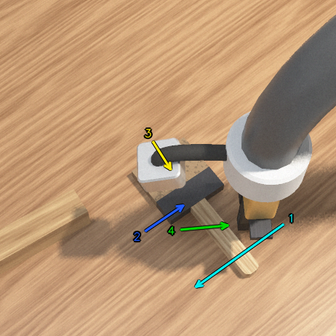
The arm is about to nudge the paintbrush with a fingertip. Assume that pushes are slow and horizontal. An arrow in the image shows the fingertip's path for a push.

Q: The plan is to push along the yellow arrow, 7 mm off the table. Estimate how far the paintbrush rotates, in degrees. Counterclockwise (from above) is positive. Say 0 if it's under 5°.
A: 0
